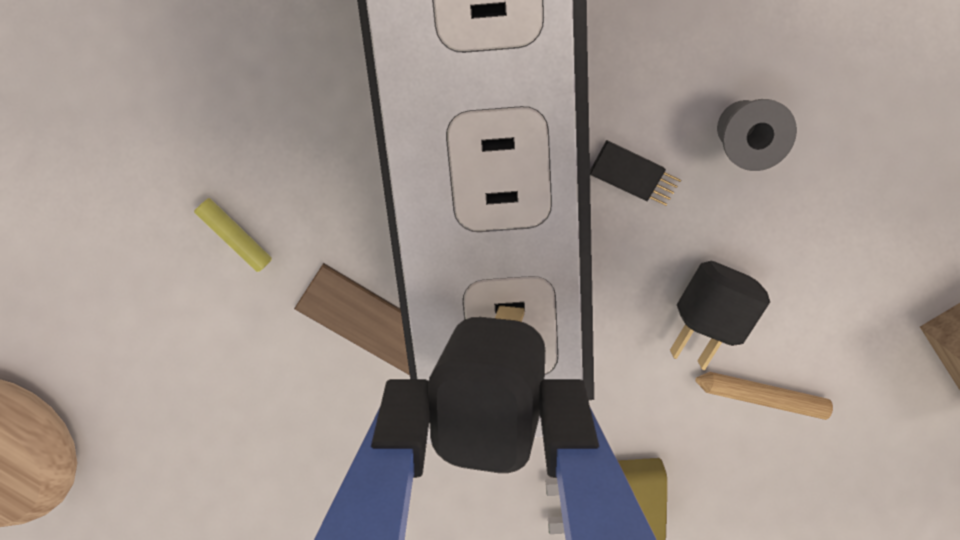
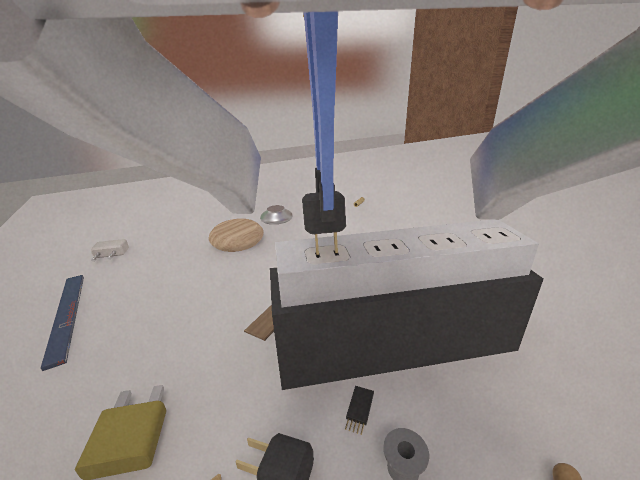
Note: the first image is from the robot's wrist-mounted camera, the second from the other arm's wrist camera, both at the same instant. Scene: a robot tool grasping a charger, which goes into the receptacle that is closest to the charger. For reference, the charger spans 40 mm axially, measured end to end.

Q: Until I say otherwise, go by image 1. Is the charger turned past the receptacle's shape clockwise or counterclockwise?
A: clockwise

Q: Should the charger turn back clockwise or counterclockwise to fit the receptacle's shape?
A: counterclockwise

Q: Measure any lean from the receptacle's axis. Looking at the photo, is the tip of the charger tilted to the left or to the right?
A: To the right.

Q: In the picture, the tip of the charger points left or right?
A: right

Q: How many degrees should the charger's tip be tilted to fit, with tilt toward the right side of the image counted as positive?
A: -12.4°
